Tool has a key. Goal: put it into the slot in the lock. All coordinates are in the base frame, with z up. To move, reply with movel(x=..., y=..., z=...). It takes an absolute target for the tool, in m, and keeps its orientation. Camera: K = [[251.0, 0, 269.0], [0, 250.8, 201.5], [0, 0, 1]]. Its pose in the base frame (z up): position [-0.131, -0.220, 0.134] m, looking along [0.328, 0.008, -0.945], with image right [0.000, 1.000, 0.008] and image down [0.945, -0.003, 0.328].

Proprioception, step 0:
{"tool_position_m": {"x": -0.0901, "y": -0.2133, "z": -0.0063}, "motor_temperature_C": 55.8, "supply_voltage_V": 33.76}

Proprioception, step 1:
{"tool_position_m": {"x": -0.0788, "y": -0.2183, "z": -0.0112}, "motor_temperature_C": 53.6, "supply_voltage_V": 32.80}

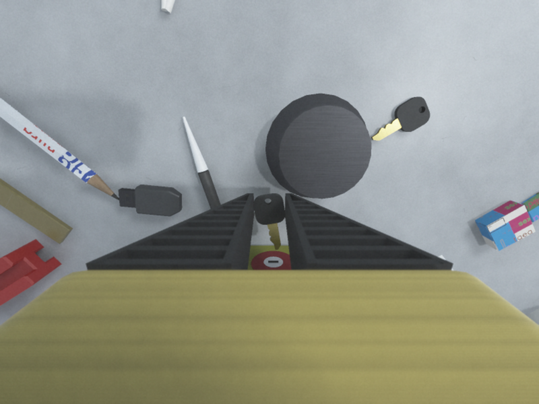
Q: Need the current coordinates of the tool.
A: {"x": -0.0788, "y": -0.2183, "z": -0.0112}
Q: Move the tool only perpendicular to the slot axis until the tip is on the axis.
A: movel(x=-0.0788, y=-0.2203, z=-0.0112)
